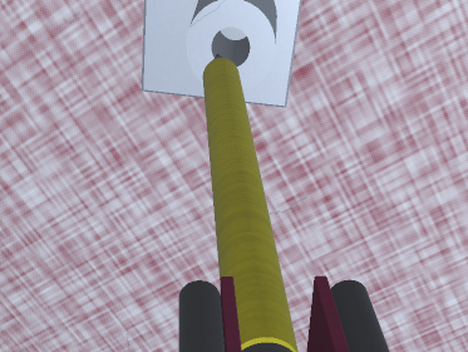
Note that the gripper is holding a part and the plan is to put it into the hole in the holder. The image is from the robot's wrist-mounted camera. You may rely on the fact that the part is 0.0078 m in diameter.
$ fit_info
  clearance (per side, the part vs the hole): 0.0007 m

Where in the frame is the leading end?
(217,56)
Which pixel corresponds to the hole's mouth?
(230,47)
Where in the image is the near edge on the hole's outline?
(234,27)
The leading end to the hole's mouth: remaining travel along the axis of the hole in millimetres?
6.1 mm
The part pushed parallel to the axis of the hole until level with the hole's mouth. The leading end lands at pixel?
(219,48)
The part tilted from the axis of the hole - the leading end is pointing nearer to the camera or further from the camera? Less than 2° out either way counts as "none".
Further
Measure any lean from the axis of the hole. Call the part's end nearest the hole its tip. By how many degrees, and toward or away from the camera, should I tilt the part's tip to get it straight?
4 degrees, toward the camera.
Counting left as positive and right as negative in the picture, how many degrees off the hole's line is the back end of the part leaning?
-5°
